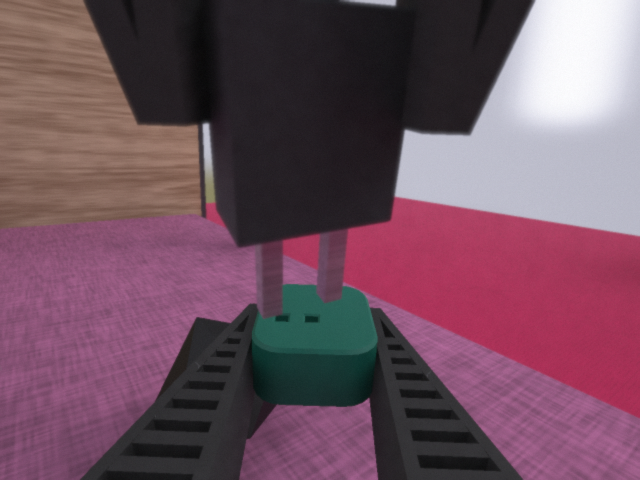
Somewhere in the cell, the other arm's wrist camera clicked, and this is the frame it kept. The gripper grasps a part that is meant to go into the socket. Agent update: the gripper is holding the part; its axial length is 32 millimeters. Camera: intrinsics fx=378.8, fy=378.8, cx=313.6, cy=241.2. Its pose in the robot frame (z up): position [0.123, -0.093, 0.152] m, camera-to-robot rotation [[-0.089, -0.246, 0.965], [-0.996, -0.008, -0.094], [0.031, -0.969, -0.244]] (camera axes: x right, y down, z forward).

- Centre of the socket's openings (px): [296, 317]
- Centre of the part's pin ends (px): [300, 303]
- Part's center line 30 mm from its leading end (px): [309, 26]
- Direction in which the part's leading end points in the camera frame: [-0.04, 0.88, 0.47]
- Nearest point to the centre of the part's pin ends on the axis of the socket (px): [298, 208]
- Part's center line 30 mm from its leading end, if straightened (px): [305, 31]
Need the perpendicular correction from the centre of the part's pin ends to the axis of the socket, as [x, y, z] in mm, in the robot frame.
[46.9, -2.0, 4.4]
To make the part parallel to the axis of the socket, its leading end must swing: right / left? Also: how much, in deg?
Right, 1°
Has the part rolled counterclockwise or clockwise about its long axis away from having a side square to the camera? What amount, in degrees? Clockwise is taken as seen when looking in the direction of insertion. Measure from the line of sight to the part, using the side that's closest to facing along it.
Counterclockwise, 24°
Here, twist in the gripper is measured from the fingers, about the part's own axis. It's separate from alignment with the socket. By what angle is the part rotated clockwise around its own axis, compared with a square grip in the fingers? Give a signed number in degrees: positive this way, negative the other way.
-26
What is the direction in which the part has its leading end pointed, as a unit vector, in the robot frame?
[0.24, -0.01, -0.97]
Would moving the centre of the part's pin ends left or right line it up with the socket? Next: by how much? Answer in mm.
Left, 0.6 mm
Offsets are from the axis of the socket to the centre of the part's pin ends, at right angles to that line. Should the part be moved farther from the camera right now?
Yes
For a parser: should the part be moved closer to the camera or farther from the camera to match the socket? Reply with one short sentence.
It should be moved farther from the camera.
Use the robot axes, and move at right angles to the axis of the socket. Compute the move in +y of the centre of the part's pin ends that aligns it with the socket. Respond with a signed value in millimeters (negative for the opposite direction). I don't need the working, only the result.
-2.0
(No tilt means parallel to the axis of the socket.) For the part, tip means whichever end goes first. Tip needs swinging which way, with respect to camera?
Toward the camera.
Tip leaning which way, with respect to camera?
Away from the camera.
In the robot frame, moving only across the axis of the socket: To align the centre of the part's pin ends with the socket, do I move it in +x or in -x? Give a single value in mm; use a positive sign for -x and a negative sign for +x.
-46.9
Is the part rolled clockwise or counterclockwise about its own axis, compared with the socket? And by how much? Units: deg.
Counterclockwise, 26°
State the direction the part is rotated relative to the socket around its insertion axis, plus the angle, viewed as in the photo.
counterclockwise, 26°
